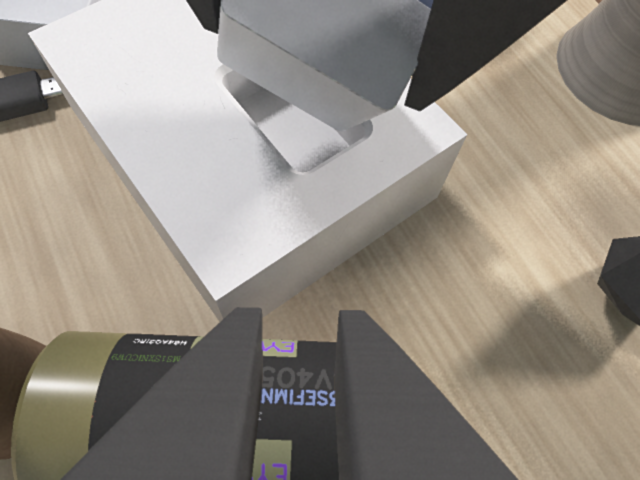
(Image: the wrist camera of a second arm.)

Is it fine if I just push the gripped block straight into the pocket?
No. Tilt the gripped block's rear end 9° left and 30° away from the camera, pivoting on its bottom. Roll it 29° clockwise, as seen from its rear end. Move the gripped block 2 mm left and 4 mm towards the camera. Then guide it straight in.
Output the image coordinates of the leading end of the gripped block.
x=300, y=59
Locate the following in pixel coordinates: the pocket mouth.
x=292, y=100
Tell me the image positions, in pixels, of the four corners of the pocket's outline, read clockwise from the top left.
x=216, y=73, x=285, y=37, x=371, y=129, x=300, y=172
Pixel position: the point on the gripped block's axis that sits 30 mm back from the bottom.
x=324, y=27
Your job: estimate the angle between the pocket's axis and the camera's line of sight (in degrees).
39°
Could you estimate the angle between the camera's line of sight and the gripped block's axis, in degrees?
16°
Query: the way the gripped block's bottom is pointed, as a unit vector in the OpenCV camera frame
[-0.20, -0.08, 0.98]
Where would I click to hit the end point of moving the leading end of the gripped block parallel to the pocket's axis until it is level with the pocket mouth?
x=300, y=91
